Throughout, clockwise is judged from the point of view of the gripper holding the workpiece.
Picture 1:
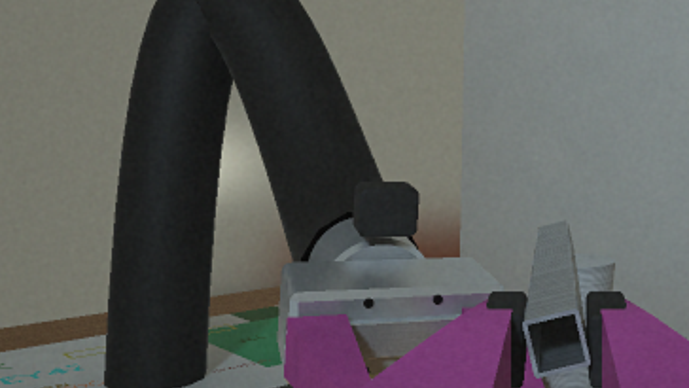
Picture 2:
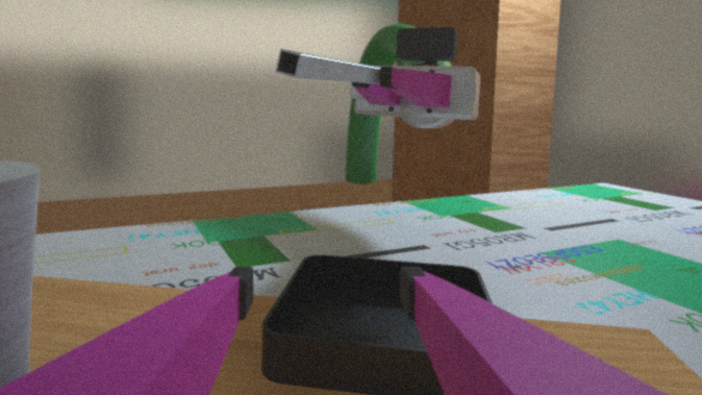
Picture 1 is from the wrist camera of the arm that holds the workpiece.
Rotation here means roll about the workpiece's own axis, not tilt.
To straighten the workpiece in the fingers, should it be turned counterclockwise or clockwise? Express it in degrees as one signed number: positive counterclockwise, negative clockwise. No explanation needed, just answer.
-13
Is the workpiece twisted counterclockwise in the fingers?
yes
